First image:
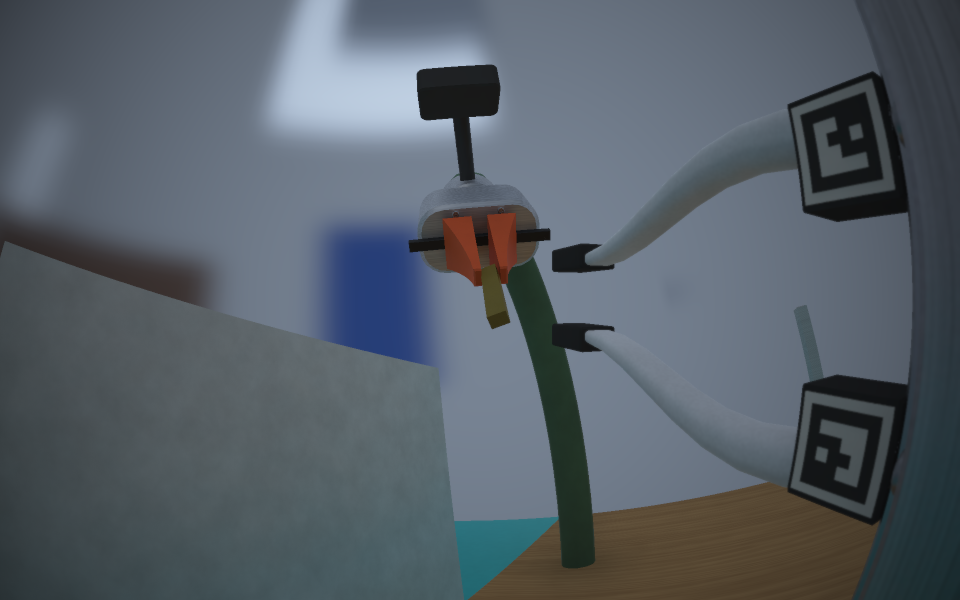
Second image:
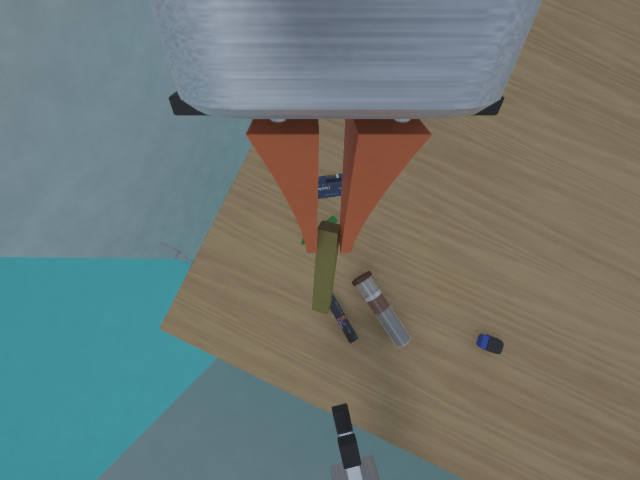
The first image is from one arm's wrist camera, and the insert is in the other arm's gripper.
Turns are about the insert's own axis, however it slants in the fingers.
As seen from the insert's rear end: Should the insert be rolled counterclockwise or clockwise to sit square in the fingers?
Counterclockwise
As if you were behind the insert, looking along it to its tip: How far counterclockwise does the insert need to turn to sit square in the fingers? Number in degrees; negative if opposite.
18
